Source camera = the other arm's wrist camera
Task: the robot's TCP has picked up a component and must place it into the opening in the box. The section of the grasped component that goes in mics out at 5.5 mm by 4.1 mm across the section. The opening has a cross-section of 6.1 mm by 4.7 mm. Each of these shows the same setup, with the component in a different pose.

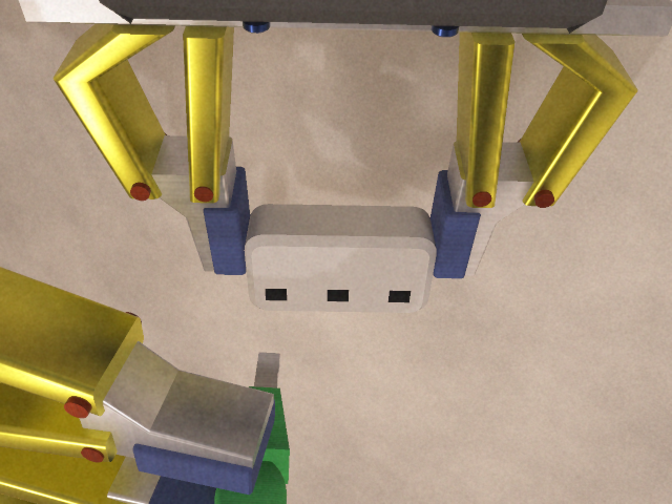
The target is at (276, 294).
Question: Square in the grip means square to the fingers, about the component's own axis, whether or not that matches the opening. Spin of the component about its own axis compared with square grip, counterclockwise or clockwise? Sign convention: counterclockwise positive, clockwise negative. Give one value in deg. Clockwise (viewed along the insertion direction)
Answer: 0

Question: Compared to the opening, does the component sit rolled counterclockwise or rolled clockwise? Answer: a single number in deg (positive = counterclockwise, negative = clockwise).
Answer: -3

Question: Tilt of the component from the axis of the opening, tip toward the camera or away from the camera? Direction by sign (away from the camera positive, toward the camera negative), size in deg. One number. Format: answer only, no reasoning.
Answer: -1

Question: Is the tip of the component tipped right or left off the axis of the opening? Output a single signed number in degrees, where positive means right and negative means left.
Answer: 1

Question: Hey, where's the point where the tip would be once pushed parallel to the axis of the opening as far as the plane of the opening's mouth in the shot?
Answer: (275, 301)

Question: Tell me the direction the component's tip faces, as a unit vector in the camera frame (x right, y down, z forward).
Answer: [0.02, -0.65, 0.76]

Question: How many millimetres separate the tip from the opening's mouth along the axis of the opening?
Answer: 20 mm

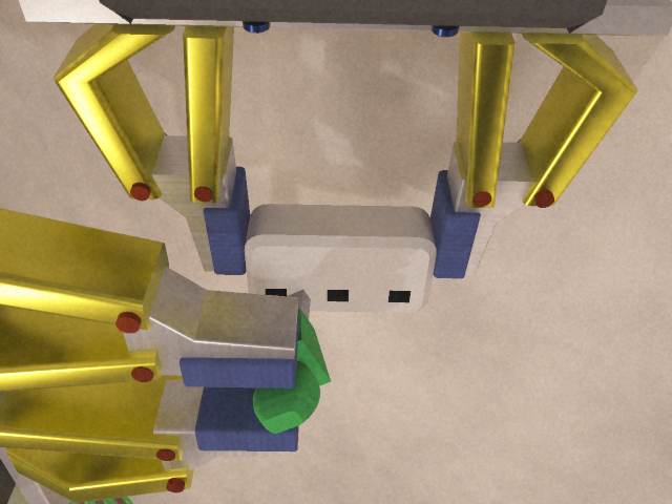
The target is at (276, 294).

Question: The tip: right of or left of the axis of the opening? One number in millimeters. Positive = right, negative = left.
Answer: 6

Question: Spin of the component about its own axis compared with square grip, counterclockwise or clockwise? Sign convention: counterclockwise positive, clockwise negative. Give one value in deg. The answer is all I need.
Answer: 29

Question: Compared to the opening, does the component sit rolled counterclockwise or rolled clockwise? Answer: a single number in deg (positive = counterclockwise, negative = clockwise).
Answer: 29

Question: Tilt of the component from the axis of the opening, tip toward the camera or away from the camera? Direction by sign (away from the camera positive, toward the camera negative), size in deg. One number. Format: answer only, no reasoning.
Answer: 9

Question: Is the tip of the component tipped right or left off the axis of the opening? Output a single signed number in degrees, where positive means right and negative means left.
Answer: 2

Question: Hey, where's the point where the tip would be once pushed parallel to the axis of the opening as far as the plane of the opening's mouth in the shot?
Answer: (298, 296)

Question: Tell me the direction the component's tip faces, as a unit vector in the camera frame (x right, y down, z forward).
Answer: [0.02, -0.52, 0.86]

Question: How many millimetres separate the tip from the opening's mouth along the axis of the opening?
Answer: 1 mm

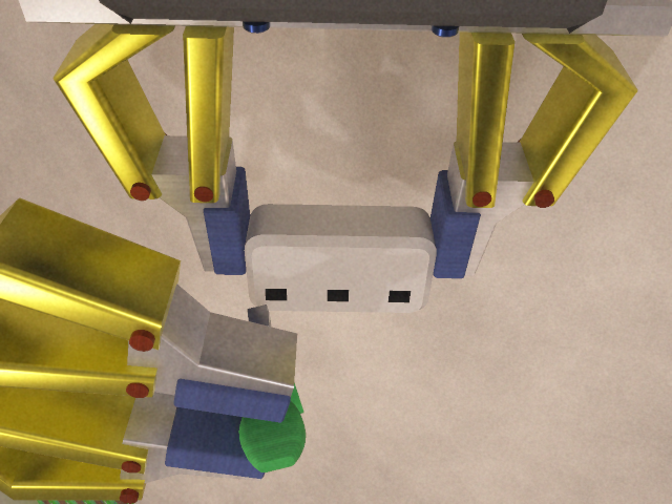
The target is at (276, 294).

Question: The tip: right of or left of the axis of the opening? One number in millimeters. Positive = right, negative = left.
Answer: -4

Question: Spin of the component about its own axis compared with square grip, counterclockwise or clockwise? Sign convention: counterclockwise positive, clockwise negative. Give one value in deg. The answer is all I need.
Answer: 23

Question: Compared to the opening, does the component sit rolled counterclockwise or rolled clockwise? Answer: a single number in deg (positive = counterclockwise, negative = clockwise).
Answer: 9

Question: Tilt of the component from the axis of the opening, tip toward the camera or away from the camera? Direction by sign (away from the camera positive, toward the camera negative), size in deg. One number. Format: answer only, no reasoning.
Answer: -1

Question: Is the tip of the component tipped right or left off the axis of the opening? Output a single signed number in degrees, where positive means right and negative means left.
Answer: -11

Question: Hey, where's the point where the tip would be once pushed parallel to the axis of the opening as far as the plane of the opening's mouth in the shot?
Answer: (260, 299)

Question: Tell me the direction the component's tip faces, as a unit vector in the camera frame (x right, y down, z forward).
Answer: [-0.18, -0.66, 0.73]

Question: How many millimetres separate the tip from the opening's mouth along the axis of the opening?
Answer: 5 mm

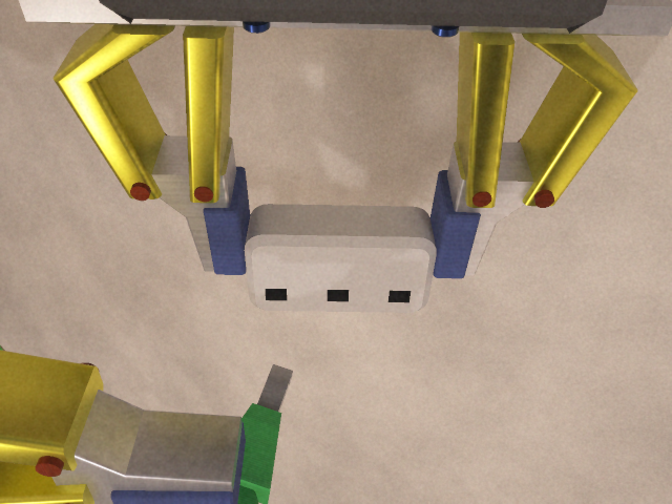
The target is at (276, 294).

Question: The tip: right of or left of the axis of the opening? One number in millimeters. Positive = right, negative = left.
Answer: 4

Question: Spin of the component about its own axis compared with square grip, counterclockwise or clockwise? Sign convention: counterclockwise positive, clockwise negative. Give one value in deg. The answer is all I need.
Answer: -10

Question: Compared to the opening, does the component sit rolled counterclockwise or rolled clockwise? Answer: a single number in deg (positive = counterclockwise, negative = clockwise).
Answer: -8

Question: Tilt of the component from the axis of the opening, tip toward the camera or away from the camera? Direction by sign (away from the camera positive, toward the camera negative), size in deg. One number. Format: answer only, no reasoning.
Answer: -14

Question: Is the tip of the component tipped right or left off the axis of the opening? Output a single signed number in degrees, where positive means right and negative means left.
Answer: 15

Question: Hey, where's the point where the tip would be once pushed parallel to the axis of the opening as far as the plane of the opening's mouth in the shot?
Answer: (288, 306)

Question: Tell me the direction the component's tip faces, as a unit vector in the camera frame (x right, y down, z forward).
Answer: [0.28, -0.76, 0.59]

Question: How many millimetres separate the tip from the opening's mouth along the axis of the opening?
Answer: 23 mm

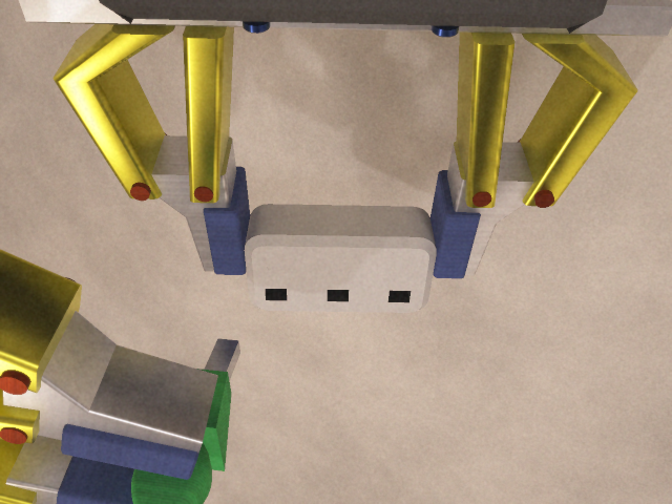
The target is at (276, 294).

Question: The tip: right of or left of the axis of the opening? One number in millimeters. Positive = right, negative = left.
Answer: -10

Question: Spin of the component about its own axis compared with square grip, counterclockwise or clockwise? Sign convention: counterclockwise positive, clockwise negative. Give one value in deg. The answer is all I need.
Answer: 20

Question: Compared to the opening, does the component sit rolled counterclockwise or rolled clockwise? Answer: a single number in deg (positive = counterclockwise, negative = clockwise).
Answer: 3

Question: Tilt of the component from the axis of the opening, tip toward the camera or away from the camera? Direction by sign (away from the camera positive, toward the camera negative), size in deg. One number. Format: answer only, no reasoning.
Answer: 3

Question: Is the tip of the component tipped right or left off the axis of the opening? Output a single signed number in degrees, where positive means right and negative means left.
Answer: 10

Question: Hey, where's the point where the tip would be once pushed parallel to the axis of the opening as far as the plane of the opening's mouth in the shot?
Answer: (239, 286)

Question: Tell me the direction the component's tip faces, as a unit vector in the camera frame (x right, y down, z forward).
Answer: [0.15, -0.58, 0.80]

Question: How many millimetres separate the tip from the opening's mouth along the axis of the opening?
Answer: 22 mm

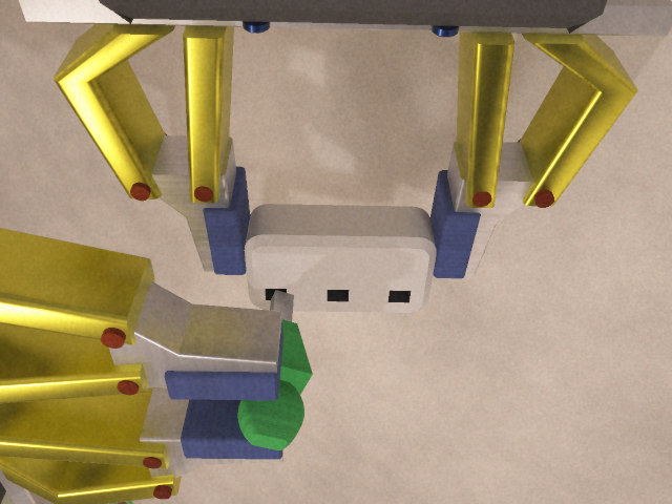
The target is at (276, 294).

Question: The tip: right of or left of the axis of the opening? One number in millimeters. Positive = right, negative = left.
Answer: 2

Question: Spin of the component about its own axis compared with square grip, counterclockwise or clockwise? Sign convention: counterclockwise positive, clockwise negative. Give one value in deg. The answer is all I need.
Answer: -21

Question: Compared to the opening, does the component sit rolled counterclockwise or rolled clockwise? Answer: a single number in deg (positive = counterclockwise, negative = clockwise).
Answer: -21

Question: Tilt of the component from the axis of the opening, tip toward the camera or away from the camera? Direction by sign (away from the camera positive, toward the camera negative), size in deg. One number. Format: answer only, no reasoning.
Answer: 0

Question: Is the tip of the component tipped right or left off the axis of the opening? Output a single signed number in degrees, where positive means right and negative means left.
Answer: 0

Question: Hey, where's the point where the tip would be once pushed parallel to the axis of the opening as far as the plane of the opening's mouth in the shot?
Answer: (282, 296)

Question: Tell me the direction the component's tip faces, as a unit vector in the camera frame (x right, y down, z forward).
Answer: [0.00, -0.64, 0.76]

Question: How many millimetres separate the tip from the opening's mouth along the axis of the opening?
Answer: 0 mm
